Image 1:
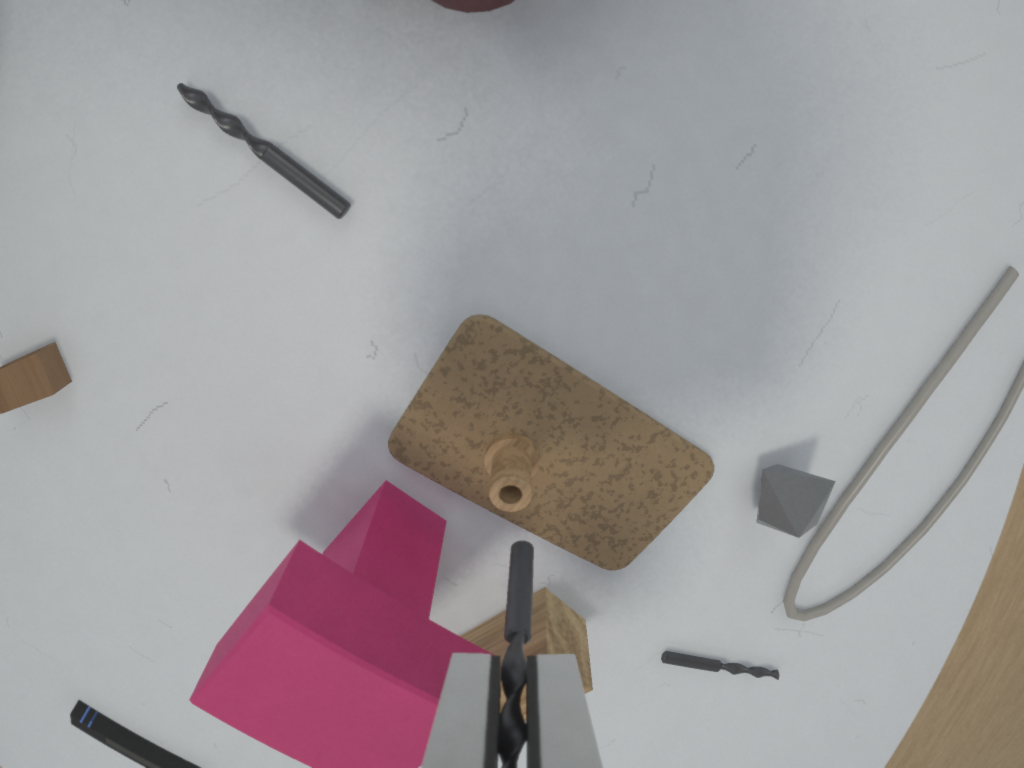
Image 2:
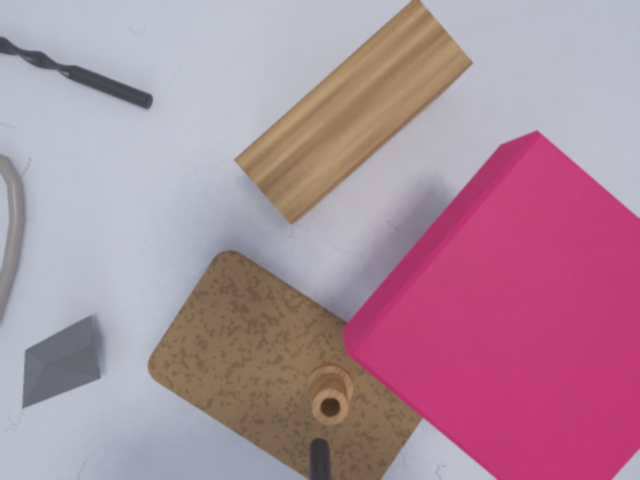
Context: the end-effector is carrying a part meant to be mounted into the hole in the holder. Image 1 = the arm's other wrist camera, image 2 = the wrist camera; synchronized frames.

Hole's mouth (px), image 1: (510, 495)
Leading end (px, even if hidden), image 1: (522, 547)
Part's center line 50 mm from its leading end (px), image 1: (510, 754)
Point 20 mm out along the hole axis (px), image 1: (508, 548)
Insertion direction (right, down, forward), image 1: [0.02, -0.41, 0.91]
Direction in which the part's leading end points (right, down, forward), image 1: [0.05, -0.41, 0.91]
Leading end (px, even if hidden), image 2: (319, 447)
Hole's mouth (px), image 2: (330, 407)
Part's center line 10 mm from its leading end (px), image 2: (320, 467)
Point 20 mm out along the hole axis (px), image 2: (331, 438)
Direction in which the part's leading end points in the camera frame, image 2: [-0.02, -0.05, 1.00]
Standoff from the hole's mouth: 21.4 mm
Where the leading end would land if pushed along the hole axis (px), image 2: (319, 412)
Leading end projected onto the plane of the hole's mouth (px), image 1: (522, 490)
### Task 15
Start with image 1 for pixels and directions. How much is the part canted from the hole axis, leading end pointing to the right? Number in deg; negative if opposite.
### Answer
+1.7
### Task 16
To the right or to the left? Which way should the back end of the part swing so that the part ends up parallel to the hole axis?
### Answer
Right
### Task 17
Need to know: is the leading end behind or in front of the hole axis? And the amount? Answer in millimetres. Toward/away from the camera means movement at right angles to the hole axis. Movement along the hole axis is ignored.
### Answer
In front, 1.5 mm
